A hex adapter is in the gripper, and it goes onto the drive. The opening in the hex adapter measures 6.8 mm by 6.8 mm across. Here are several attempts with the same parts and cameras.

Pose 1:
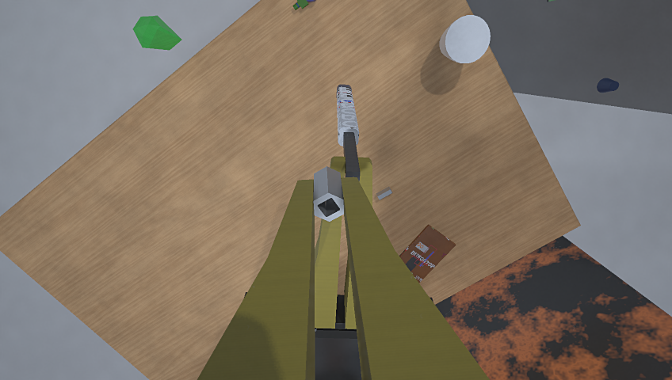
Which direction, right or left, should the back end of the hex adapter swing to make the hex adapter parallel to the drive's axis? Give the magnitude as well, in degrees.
left, 2°
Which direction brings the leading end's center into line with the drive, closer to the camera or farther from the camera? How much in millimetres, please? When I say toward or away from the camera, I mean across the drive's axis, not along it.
farther, 1.1 mm
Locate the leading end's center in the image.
[327, 179]
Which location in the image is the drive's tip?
[352, 177]
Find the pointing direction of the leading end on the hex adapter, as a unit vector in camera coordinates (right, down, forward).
[-0.05, -0.50, 0.87]

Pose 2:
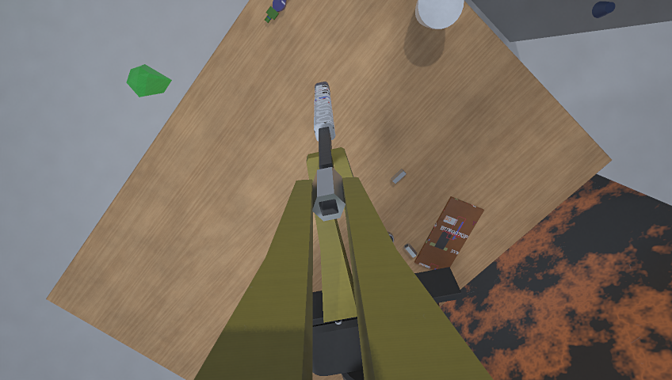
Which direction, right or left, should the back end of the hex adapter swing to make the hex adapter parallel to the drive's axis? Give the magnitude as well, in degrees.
0°
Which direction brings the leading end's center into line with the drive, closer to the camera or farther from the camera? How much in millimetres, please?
farther, 0.1 mm
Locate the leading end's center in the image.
[327, 179]
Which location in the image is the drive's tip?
[326, 170]
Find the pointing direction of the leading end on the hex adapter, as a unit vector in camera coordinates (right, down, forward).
[-0.05, -0.50, 0.87]

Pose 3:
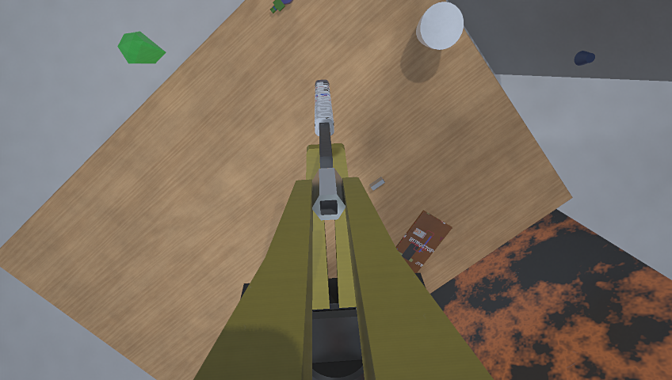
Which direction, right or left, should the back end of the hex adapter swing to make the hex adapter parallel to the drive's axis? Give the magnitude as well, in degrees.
0°
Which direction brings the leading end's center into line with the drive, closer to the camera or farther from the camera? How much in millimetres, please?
0.0 mm
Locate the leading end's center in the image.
[327, 179]
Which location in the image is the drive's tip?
[326, 162]
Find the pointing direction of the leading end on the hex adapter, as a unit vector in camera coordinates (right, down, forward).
[-0.05, -0.50, 0.87]

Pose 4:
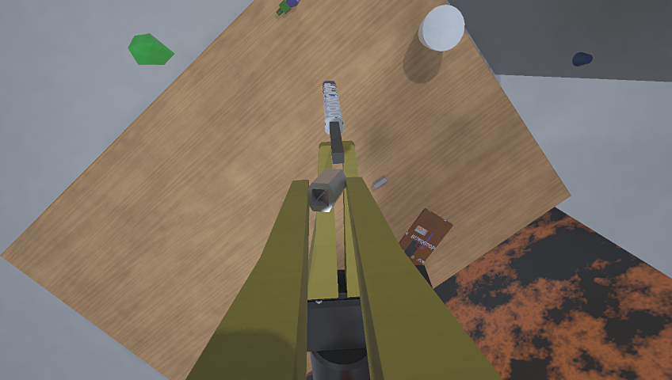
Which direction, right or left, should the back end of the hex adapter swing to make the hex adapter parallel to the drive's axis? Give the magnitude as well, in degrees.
right, 15°
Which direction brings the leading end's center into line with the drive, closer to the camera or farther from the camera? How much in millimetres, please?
farther, 3.1 mm
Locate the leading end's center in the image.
[334, 181]
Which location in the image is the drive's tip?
[338, 158]
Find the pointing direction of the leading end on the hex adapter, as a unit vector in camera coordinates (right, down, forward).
[0.23, -0.29, 0.93]
